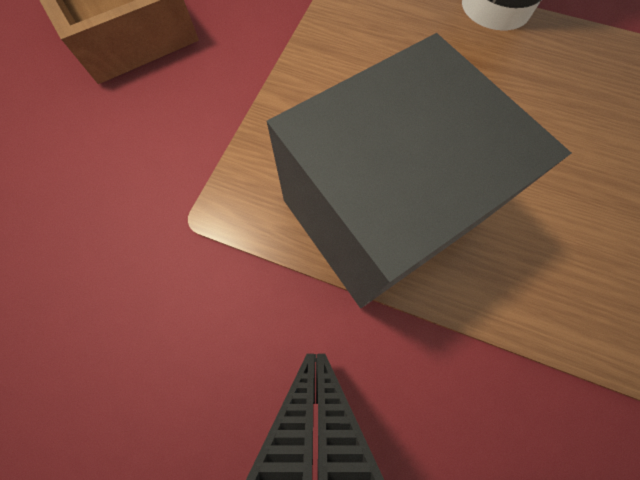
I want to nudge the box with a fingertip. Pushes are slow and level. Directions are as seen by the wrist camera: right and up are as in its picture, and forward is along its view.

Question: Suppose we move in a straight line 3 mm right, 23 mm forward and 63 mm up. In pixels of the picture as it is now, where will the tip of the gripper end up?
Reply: (322, 215)

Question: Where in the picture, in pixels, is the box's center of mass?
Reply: (395, 182)

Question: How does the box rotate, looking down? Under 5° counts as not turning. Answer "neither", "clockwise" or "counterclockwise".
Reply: clockwise
